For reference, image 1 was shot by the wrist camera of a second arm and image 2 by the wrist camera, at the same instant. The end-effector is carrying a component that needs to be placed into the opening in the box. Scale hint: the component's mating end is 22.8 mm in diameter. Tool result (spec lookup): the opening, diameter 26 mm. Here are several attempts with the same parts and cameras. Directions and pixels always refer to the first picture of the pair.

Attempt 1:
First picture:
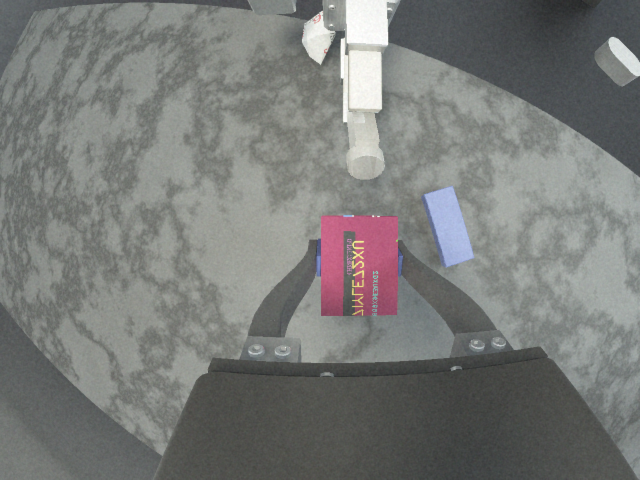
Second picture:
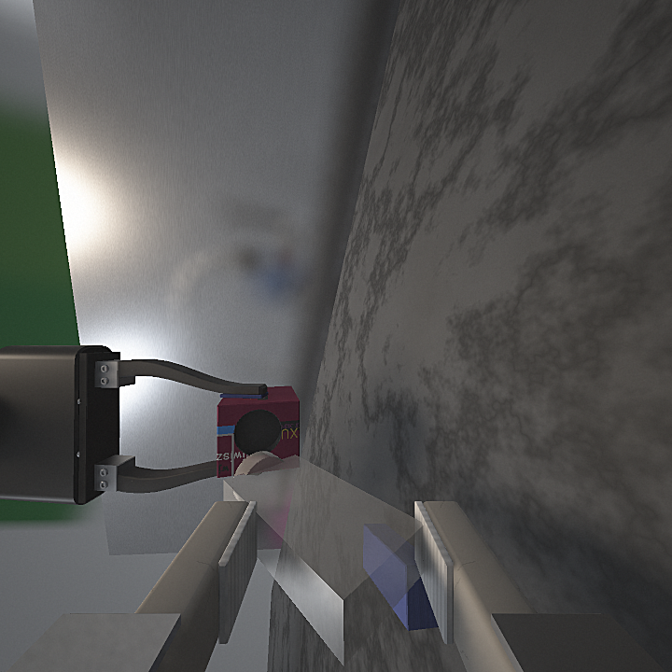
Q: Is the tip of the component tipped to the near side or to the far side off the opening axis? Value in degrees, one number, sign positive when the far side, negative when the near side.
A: -28

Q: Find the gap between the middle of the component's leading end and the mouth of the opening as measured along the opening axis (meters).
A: 0.0307

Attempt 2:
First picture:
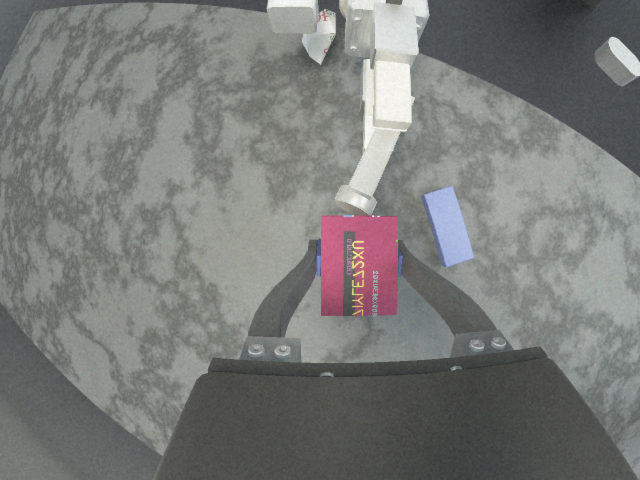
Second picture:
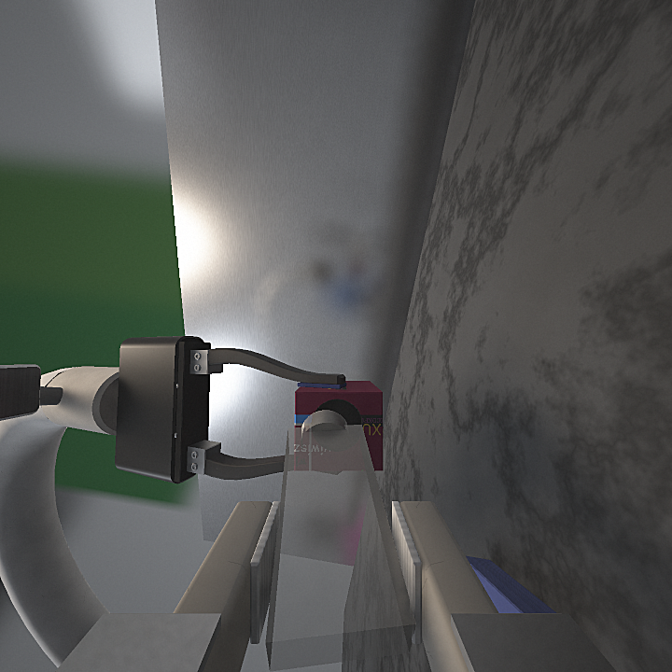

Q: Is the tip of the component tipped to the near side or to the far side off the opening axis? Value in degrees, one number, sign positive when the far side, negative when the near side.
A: -8

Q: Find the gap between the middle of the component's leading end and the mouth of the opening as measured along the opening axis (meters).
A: 0.0048

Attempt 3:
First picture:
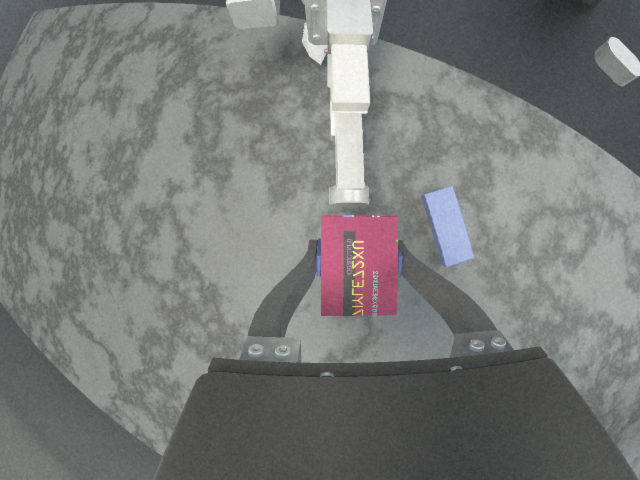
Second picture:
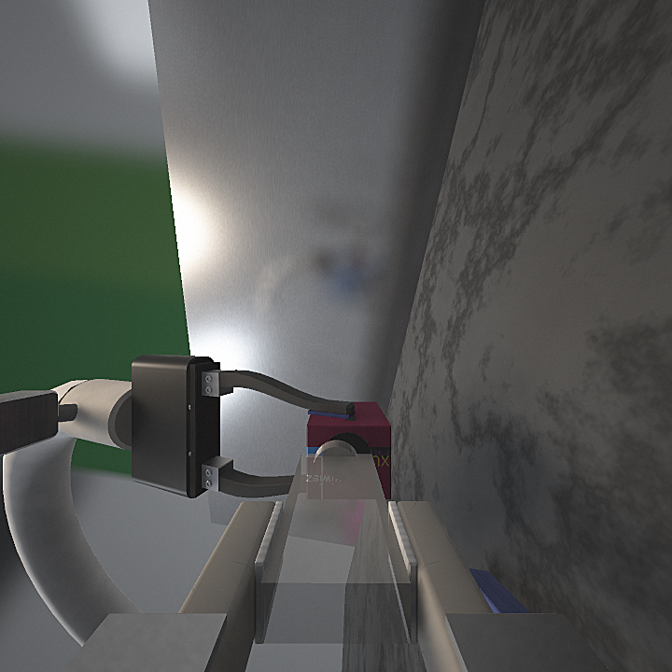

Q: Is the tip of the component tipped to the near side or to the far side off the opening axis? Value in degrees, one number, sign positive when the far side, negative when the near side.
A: 0

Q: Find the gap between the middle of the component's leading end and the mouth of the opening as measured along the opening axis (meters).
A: 0.0077

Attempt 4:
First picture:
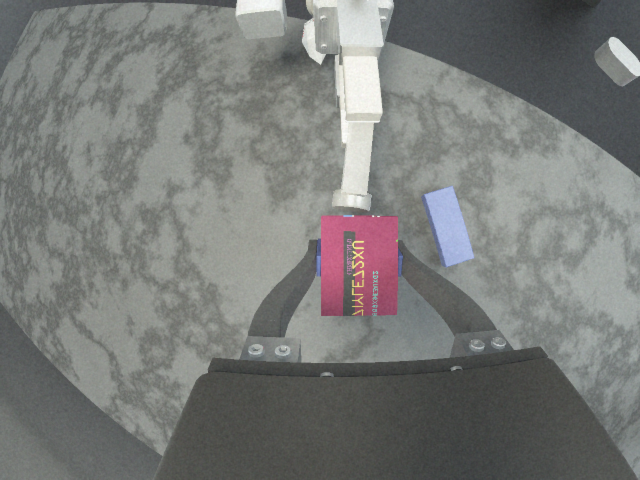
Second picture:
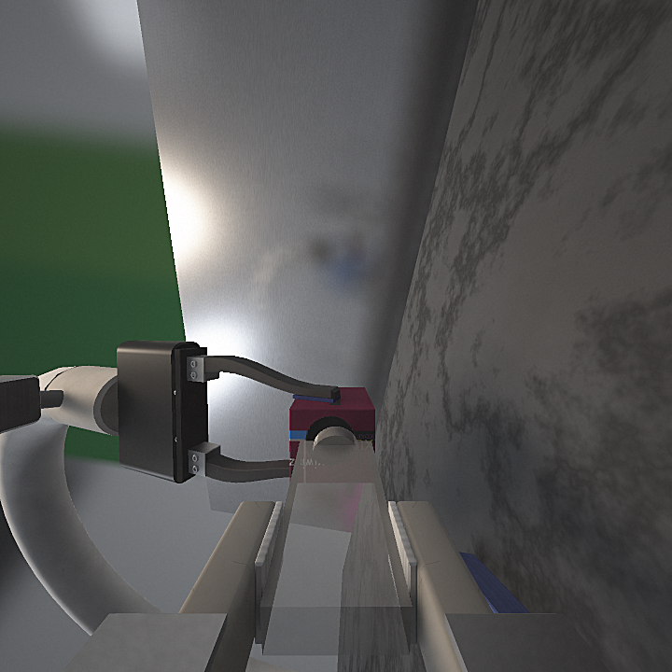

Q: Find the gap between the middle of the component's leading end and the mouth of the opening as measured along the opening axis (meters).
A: 0.0062

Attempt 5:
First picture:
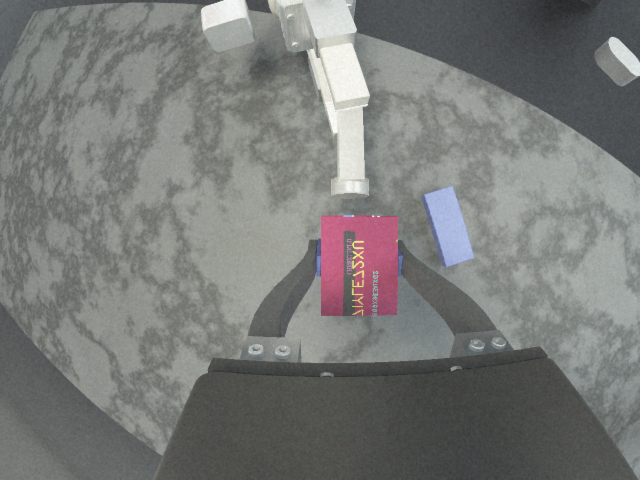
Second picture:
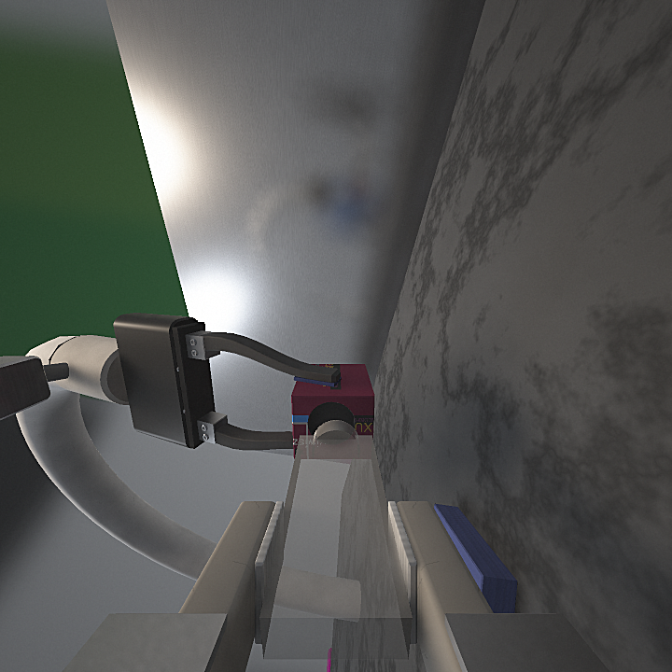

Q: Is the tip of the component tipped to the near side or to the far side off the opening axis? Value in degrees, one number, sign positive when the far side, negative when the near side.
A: 0

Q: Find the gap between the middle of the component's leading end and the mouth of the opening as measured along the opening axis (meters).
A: 0.0141
